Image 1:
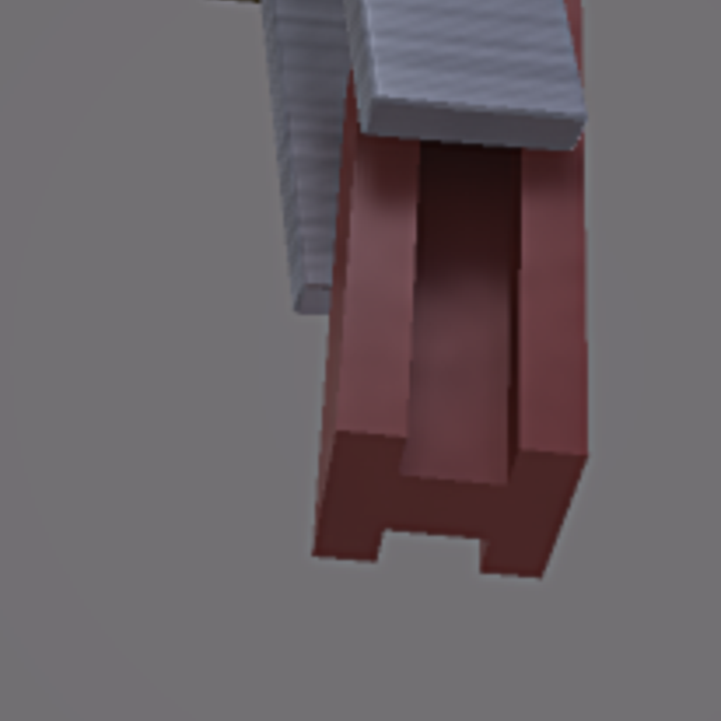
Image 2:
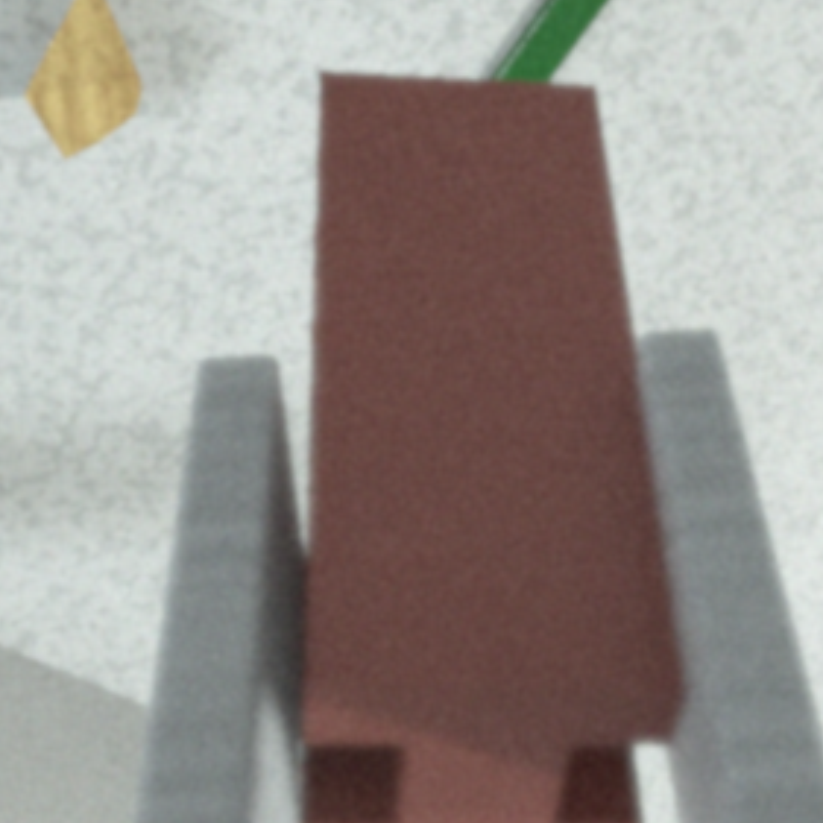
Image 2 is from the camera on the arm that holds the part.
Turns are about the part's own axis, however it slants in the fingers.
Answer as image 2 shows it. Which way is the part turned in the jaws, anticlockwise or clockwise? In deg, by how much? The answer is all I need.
Clockwise, 7 degrees
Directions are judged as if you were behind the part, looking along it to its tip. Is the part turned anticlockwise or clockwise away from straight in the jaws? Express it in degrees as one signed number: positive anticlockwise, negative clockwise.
-7
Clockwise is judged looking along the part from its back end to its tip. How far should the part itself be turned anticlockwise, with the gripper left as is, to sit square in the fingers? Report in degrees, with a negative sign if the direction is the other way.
+7
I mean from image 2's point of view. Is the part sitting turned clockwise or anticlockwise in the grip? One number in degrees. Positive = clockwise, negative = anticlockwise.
+7
